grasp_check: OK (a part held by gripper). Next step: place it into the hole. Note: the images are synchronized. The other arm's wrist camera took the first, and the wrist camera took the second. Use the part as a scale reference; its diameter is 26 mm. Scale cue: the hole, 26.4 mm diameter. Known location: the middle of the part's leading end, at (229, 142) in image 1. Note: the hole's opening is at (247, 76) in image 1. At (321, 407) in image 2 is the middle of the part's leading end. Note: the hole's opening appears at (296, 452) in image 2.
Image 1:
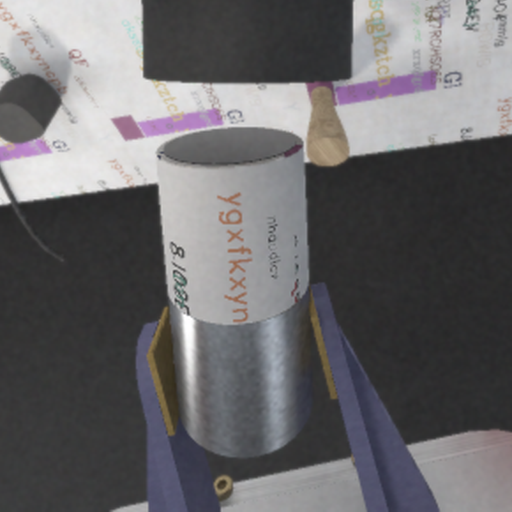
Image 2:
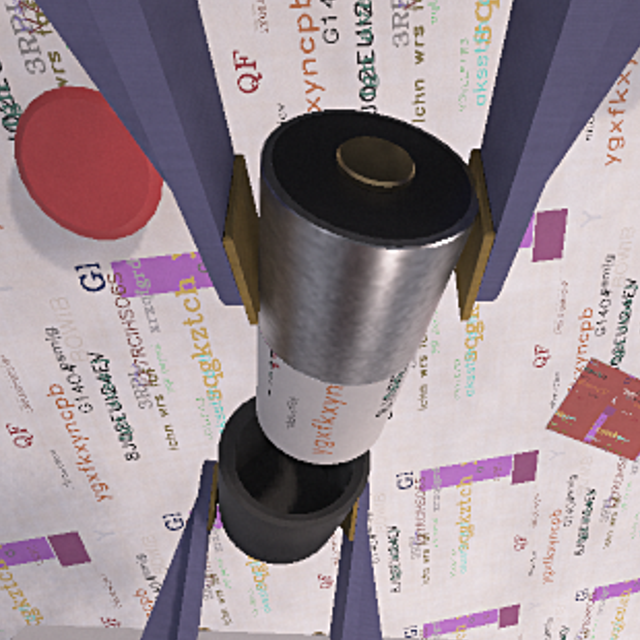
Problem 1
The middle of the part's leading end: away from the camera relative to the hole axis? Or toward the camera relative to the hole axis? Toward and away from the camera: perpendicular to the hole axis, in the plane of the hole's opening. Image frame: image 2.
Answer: away

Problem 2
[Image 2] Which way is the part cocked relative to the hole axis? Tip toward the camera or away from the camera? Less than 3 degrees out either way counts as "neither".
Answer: neither

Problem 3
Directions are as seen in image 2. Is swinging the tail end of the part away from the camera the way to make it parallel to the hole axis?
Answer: no

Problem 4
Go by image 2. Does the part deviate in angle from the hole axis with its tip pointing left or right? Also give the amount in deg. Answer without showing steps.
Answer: right, 4 degrees

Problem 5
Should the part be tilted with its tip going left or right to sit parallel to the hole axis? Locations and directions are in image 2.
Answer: left
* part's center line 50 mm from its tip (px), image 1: (245, 392)
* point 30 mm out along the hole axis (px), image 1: (247, 253)
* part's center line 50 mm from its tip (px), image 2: (374, 169)
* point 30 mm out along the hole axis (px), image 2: (320, 377)
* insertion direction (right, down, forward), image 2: [-0.23, 0.44, 0.87]
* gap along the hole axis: 12.1 mm
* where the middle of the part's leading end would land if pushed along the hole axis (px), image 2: (312, 434)
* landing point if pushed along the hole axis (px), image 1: (229, 74)
